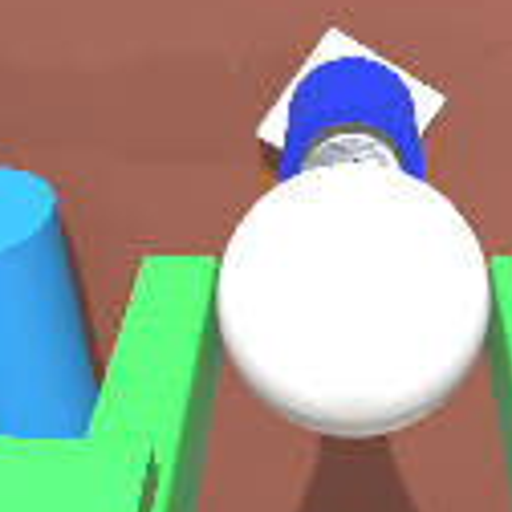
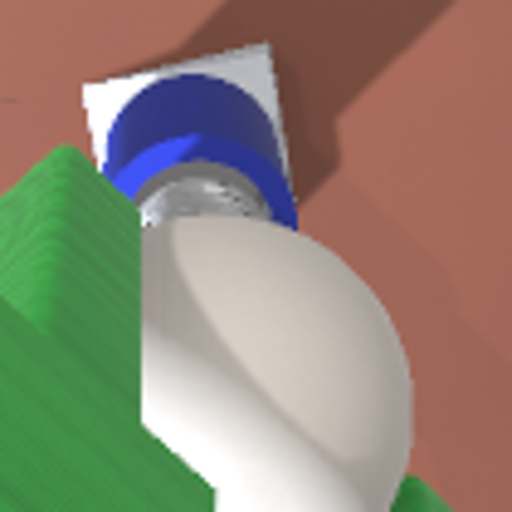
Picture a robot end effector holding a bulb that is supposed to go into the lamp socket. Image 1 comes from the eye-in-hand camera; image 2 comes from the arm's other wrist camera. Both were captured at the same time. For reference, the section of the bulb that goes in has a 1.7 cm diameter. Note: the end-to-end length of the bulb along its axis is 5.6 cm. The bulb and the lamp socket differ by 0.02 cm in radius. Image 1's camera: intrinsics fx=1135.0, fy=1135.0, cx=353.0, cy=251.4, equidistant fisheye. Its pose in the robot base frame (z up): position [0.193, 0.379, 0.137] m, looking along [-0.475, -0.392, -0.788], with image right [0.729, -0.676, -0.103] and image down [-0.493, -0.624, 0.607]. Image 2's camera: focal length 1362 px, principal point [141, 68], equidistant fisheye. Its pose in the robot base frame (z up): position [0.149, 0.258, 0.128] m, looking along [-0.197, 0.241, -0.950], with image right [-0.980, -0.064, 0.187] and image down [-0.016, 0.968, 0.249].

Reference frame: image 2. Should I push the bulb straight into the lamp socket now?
Yes. It's lined up and straight, so push it straight in.

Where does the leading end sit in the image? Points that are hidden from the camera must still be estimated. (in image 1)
[352, 179]

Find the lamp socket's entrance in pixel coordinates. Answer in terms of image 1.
[351, 170]

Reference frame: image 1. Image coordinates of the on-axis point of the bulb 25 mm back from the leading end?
[352, 252]

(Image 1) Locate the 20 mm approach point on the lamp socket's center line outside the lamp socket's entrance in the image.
[351, 226]

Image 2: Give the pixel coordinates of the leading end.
[198, 242]

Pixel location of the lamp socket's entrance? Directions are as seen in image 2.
[198, 230]

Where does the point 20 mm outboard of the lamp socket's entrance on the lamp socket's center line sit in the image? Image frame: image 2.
[205, 307]

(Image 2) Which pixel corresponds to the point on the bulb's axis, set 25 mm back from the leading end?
[207, 345]

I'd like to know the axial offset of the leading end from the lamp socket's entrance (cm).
0.34

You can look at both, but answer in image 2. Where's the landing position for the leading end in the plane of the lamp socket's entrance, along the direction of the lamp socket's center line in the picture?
[197, 230]

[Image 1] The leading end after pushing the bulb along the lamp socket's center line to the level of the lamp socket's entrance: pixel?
[352, 170]

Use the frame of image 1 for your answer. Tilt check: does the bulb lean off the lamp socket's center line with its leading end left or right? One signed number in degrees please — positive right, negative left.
0

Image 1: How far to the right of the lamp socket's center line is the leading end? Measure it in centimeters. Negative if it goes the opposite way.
+0.01
